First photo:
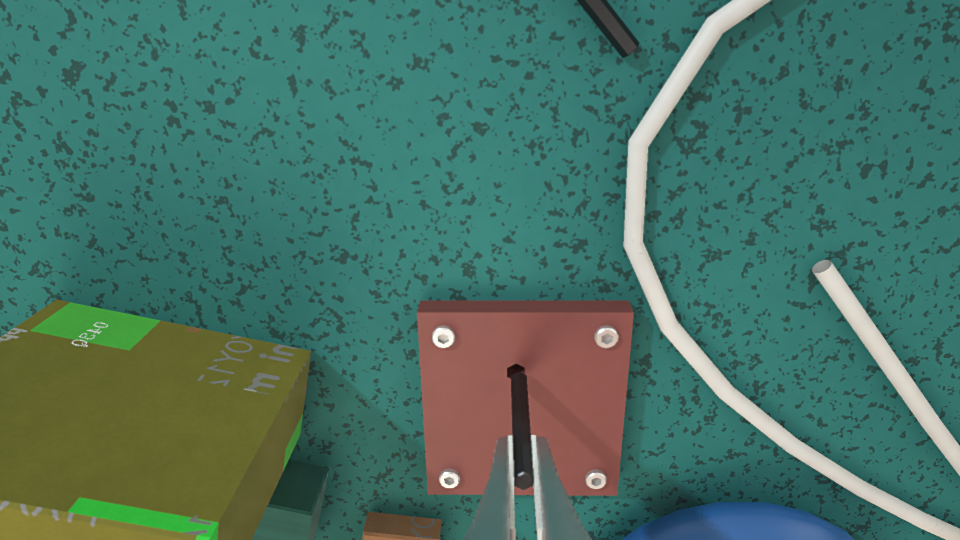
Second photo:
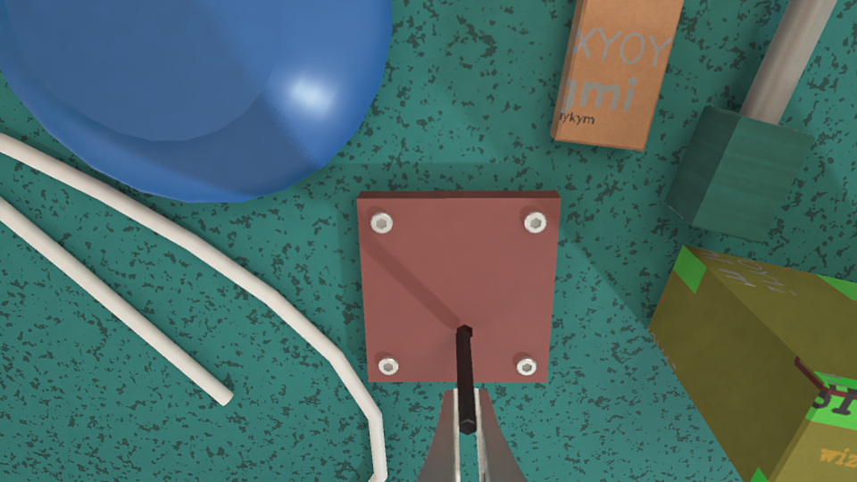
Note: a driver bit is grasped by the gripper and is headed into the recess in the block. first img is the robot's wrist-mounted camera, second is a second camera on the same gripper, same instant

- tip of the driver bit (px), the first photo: (518,378)
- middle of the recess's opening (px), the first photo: (516,372)
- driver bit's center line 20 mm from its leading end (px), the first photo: (521,436)
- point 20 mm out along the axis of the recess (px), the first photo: (518,429)
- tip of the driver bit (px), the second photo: (462,336)
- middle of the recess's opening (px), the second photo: (464,332)
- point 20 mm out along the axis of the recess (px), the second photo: (467,381)
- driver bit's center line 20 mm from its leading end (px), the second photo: (465,387)
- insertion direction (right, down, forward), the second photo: [0.02, -0.37, 0.93]
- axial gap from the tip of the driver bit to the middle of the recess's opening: 2.2 mm
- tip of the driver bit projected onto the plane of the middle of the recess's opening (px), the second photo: (462,331)
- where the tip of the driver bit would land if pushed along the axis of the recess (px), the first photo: (518,373)
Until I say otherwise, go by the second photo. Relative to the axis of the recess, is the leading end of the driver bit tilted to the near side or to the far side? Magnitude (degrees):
1° to the near side
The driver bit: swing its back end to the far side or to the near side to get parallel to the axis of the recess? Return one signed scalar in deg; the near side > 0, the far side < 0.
1
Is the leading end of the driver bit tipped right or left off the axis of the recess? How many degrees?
0°
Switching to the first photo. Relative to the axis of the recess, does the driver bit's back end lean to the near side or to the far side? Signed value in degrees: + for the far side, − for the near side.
-1
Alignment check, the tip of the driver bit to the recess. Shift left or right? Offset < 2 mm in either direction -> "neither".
neither
